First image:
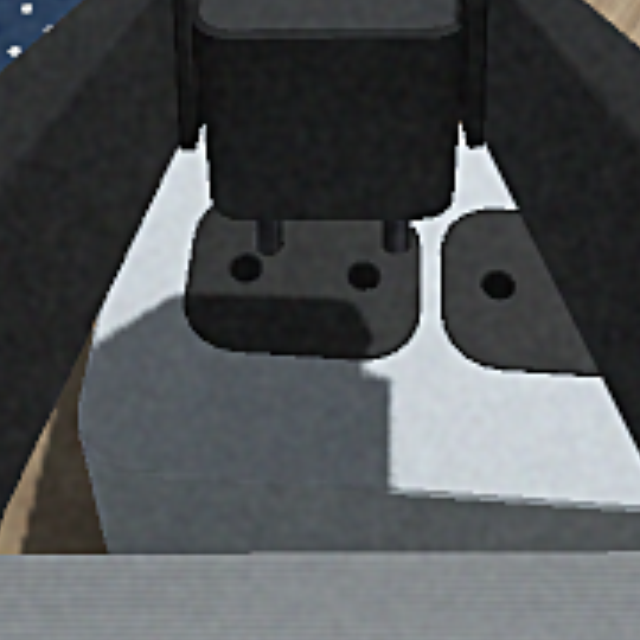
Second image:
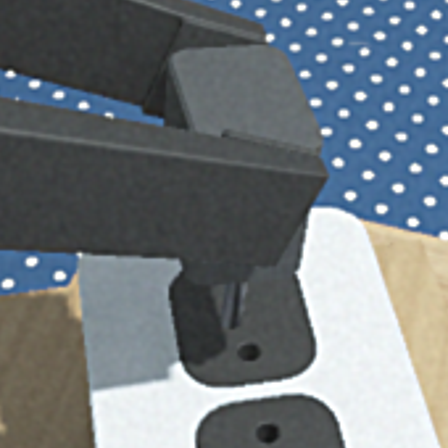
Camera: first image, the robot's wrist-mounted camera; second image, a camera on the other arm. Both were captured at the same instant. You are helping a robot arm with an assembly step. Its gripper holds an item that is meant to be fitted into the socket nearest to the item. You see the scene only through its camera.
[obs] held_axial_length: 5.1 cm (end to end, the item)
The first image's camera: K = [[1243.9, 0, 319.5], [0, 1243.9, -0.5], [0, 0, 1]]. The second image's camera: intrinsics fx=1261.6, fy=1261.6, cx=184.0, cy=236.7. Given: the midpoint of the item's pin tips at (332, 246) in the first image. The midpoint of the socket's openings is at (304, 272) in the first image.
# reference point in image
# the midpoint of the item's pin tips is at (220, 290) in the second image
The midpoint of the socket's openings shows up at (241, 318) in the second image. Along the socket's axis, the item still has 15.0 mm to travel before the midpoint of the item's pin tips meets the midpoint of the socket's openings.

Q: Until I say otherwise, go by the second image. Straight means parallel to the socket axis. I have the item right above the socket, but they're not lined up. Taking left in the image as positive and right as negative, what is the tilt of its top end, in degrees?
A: -6°
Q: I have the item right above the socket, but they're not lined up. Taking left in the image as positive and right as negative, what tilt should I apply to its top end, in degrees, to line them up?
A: 6°
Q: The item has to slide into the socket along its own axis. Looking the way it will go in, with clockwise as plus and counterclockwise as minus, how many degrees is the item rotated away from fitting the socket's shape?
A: -4°
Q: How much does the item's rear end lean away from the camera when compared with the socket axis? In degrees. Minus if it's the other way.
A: 3
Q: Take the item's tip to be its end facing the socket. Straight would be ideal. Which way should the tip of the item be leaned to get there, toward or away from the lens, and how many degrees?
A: Away from the lens, 3°
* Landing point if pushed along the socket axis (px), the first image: (329, 300)
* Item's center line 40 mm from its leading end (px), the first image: (330, 39)
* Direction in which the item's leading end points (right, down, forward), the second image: [-0.07, 0.74, 0.67]
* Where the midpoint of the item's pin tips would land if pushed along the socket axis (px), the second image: (222, 336)
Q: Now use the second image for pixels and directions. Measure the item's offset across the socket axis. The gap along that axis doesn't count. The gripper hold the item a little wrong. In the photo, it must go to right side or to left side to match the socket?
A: Right side
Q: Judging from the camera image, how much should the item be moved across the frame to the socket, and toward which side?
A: 4.3 mm toward the right
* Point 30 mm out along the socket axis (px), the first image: (307, 155)
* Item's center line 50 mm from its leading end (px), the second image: (243, 97)
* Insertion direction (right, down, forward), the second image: [0.05, 0.70, 0.71]
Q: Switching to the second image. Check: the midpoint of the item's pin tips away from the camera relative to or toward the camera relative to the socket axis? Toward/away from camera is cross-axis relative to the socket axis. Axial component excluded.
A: Toward
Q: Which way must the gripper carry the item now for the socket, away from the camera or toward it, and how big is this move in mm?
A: Away from the camera, 5.0 mm.
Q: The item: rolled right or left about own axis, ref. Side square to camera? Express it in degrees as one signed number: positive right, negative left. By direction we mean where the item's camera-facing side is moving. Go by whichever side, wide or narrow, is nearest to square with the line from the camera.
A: 17
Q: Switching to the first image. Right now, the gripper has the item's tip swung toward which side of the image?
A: Right
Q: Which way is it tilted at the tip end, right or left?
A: right
